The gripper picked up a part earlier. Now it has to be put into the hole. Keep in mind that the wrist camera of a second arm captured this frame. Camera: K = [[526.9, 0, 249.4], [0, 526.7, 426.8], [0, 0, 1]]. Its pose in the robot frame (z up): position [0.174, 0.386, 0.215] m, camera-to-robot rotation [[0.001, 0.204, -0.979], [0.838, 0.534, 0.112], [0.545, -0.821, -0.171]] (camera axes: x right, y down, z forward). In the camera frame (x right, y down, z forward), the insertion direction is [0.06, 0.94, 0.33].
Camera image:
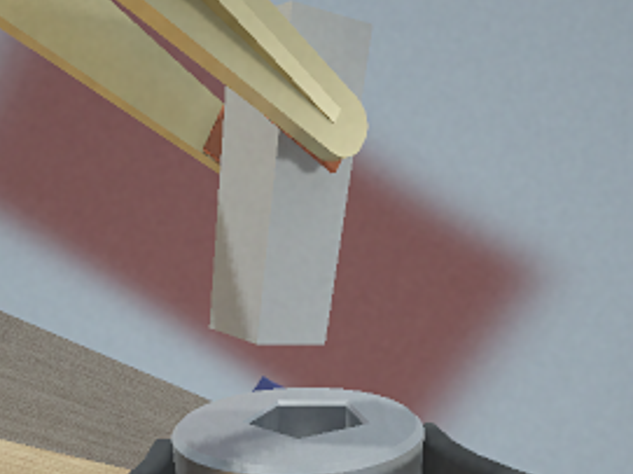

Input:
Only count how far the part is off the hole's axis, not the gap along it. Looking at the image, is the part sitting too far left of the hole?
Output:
Yes
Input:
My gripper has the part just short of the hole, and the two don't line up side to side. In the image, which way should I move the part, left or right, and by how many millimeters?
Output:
Right, 9.2 mm
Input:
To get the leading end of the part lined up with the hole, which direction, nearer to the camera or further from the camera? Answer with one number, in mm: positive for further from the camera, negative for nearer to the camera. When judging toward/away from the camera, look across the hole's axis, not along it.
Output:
2.2
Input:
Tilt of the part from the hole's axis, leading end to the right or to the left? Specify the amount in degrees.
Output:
9.2° left
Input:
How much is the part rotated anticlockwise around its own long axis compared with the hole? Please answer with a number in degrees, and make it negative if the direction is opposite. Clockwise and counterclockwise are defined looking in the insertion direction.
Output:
-0.6
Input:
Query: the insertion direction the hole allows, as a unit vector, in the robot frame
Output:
[-0.13, 0.59, -0.80]
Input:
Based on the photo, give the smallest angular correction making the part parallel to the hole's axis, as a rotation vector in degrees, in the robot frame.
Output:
[9, -1, -2]
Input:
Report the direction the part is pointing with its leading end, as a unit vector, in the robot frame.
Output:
[-0.17, 0.45, -0.87]
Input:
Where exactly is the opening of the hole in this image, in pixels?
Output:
(306, 415)
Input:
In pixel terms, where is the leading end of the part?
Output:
(269, 332)
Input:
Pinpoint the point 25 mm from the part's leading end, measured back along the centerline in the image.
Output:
(280, 232)
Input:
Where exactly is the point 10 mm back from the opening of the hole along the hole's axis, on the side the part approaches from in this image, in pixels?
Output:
(305, 381)
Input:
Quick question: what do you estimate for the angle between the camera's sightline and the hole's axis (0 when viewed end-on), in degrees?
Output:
71.6
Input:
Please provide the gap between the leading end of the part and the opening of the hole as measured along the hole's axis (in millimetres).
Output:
24.3
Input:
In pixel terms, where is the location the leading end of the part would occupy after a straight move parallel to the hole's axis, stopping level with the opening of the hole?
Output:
(273, 419)
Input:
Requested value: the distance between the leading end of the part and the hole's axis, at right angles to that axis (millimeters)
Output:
9.4
